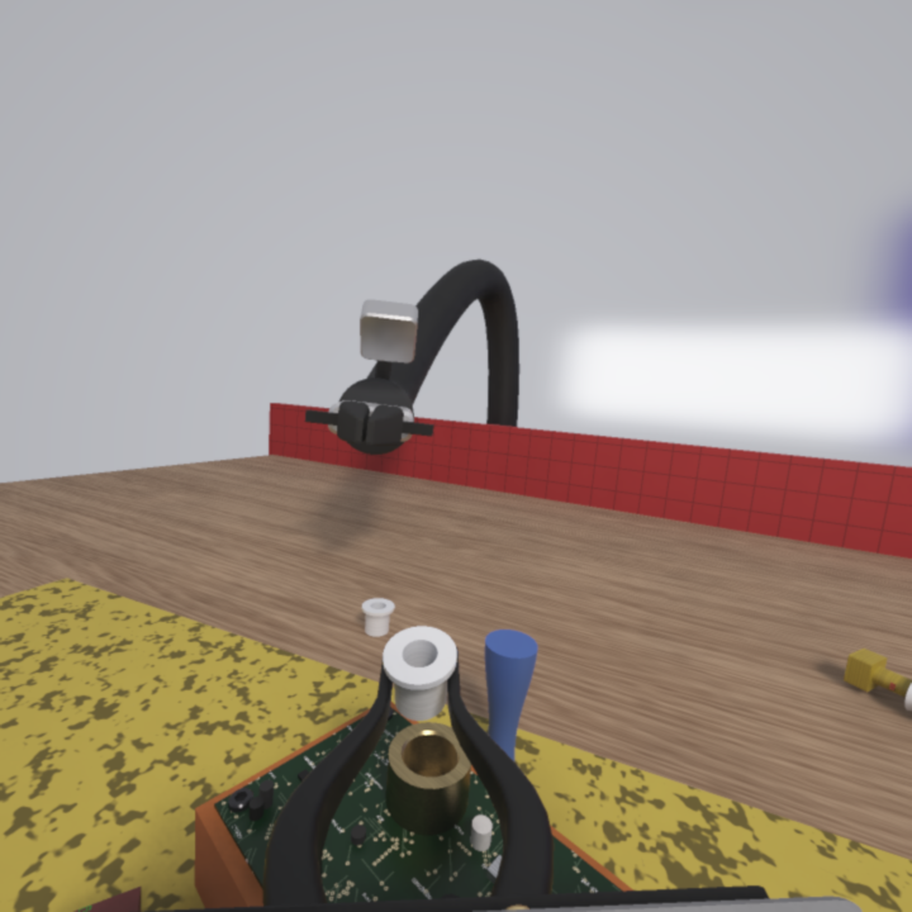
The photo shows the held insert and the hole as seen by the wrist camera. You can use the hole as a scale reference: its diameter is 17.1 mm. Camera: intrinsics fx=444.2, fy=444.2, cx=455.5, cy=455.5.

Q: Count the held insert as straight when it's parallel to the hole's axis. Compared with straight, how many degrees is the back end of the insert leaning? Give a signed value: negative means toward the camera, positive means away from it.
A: -15°
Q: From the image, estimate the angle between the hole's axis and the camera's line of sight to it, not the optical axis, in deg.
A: 49
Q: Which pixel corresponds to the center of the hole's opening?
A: (430, 752)
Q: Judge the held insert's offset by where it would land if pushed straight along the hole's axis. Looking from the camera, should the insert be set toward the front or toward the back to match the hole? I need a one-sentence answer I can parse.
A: It should be set toward the back.
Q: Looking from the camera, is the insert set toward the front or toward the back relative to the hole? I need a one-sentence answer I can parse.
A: It is set toward the front.
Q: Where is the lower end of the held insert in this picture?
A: (420, 696)
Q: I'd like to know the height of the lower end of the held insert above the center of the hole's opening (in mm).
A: 21.7
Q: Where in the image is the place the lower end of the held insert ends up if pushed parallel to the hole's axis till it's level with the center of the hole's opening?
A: (415, 762)
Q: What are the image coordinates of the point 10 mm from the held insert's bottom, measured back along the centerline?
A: (420, 671)
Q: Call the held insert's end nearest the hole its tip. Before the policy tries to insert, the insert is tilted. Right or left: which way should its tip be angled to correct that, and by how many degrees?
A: Left, 4 degrees
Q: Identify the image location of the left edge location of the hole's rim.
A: (403, 750)
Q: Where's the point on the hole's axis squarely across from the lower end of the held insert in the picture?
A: (435, 688)
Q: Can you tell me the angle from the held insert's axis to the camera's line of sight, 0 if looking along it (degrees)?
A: 40
